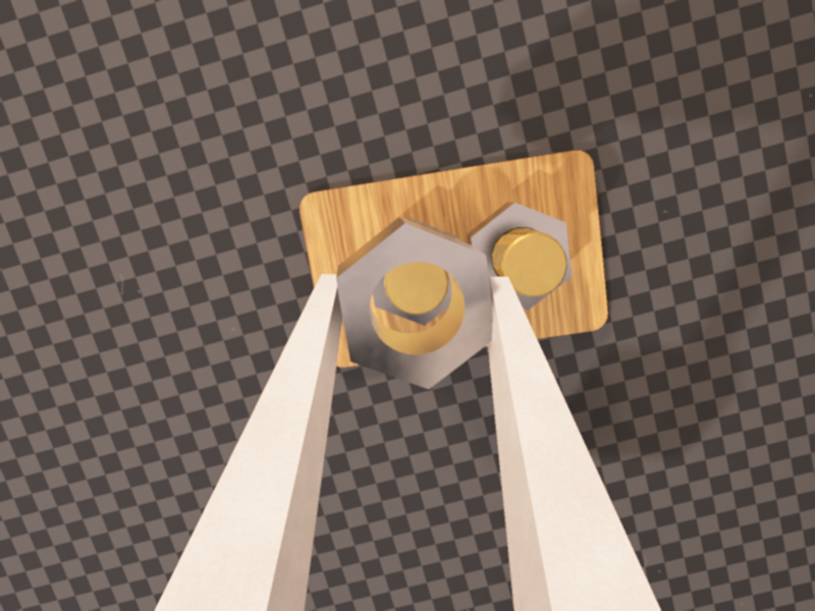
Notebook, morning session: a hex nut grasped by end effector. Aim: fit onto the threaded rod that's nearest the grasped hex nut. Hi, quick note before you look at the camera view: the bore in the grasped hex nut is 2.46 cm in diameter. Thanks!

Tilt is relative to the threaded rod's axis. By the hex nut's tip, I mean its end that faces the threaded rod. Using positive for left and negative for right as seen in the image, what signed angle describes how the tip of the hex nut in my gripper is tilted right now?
6°

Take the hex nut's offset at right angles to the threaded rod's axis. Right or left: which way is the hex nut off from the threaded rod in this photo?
It's off to the left.

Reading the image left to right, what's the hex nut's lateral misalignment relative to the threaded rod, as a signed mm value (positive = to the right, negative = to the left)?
-1.9 mm

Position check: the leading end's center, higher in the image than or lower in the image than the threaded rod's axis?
higher

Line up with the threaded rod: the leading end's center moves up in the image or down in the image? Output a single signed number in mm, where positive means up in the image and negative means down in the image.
-3.7

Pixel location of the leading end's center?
(410, 292)

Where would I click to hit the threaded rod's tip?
(416, 283)

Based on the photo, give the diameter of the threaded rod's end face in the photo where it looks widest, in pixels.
60 px

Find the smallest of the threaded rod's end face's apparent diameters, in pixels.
59 px

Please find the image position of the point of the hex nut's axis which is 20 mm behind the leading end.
(417, 308)

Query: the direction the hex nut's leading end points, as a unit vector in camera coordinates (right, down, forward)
[-0.09, -0.23, 0.97]

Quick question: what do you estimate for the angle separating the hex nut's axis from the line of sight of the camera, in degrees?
13°

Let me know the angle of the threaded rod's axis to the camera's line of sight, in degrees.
9°

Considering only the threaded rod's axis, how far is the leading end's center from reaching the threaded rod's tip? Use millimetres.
Can't tell exactly when looking along the axis: roughly 23 to 45 mm. A side view would help.

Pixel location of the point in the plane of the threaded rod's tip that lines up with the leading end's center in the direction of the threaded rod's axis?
(411, 273)
